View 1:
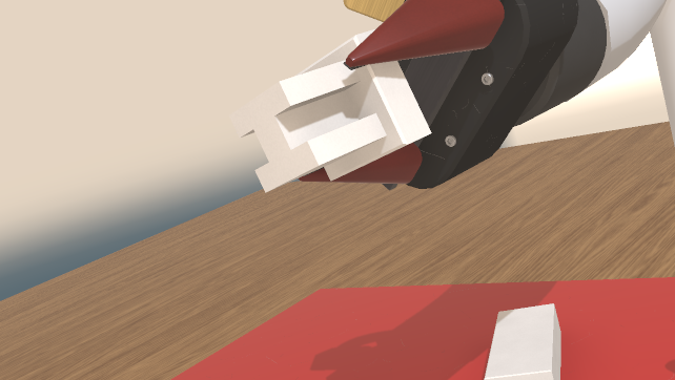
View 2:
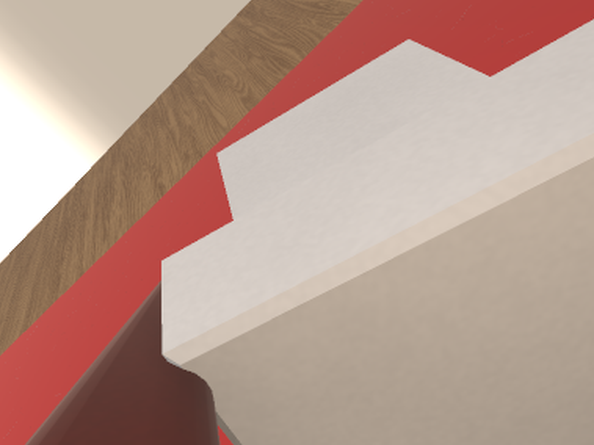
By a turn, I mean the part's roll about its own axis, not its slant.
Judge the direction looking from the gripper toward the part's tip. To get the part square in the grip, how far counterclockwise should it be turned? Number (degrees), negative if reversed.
-29.6
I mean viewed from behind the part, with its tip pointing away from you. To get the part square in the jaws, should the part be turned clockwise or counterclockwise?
Clockwise
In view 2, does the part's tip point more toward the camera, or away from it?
Away
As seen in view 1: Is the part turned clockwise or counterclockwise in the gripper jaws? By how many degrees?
Clockwise, 29.6°
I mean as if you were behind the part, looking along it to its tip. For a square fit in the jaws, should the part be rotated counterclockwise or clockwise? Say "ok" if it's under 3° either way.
Clockwise
